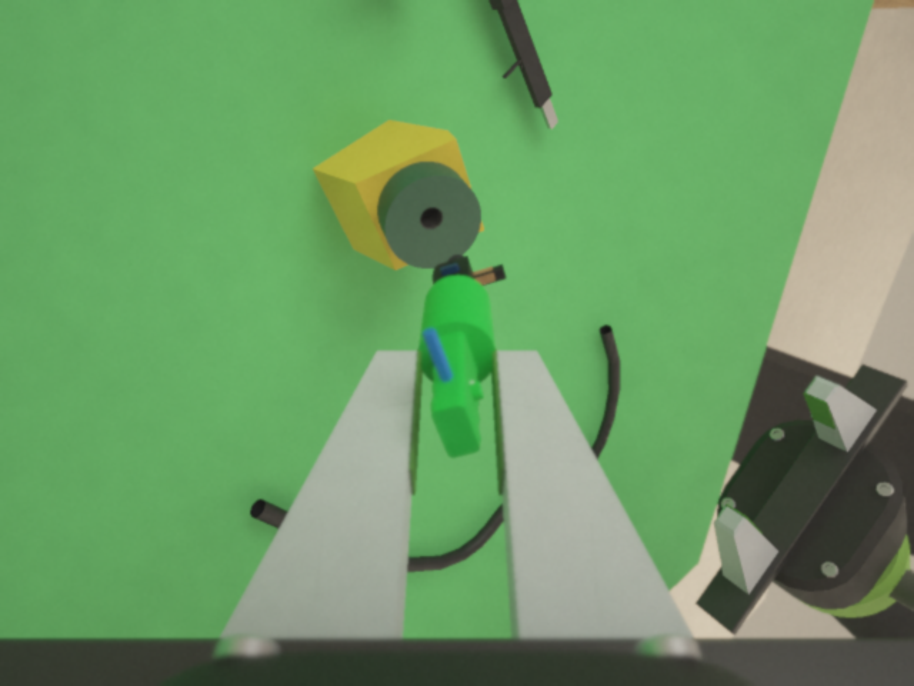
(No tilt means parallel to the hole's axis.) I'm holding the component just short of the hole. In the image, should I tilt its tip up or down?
Up
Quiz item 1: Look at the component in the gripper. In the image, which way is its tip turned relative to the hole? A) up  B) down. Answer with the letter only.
B
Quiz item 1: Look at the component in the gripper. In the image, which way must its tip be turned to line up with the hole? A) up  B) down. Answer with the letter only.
A
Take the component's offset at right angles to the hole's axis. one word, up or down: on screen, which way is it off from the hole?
down
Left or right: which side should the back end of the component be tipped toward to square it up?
Right
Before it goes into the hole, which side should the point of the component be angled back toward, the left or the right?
It should be angled back toward the left.
